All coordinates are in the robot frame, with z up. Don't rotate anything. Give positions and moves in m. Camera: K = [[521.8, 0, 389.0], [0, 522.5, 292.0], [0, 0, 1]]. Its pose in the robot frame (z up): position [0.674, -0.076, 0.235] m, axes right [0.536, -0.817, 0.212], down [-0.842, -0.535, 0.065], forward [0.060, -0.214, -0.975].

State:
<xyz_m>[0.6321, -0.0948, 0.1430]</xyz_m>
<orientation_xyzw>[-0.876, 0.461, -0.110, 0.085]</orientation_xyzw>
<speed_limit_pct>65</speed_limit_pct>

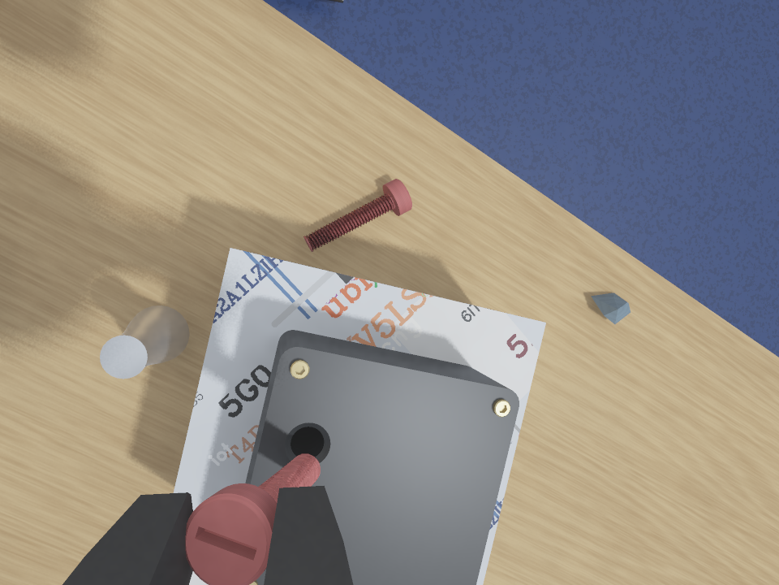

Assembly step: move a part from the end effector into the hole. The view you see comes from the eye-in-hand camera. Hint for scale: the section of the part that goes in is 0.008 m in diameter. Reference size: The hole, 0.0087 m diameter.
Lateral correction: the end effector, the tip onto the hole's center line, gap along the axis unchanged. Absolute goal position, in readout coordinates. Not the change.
[0.6367, -0.0926, 0.1430]
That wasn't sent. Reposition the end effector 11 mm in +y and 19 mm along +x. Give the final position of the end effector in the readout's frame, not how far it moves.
[0.6511, -0.0838, 0.1430]
